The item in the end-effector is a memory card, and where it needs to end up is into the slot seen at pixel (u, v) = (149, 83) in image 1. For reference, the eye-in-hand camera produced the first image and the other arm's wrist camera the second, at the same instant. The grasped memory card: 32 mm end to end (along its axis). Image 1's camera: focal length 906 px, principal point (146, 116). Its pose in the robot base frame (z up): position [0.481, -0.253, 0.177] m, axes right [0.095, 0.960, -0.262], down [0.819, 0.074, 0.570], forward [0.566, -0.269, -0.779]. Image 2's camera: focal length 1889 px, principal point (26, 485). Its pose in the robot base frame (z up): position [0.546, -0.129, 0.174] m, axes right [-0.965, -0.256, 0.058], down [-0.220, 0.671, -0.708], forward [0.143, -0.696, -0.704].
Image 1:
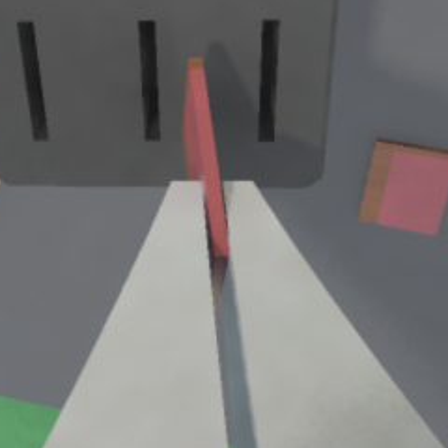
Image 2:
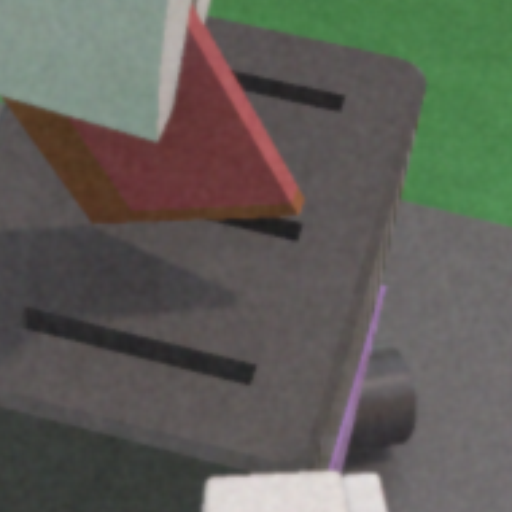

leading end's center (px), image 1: (191, 96)
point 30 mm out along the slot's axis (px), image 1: (136, 198)
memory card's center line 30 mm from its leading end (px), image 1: (214, 272)
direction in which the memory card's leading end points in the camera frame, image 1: [-0.09, -0.87, 0.48]
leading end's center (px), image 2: (195, 213)
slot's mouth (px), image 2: (189, 205)
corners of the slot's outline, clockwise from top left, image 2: (83, 170), (304, 223), (297, 242), (75, 189)
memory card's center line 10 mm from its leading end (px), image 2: (155, 150)
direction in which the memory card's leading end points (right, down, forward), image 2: [0.46, 0.51, 0.72]
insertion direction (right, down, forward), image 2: [0.00, 0.56, 0.83]
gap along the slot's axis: 7.2 mm
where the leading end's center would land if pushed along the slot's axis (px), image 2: (191, 259)
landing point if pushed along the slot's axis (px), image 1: (192, 72)

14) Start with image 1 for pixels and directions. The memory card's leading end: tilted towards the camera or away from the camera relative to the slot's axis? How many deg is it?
towards, 26°

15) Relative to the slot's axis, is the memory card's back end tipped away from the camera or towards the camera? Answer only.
away

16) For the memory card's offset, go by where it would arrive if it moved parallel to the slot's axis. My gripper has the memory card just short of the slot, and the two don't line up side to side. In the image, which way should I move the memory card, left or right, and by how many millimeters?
Left, 7.1 mm

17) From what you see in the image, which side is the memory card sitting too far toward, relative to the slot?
The right

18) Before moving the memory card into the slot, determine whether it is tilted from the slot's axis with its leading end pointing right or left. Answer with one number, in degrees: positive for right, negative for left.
-10

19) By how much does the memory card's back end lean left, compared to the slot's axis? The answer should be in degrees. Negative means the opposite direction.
-10

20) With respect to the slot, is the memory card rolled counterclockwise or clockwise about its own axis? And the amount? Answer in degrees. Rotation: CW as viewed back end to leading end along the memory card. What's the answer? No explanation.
clockwise, 2°

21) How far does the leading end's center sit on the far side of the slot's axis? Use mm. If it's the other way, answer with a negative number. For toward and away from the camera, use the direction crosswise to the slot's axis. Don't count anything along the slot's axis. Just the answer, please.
-2.9

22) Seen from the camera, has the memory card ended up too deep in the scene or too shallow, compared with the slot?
Too shallow

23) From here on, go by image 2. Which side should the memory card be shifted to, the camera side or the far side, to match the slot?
The far side, 7.6 mm.
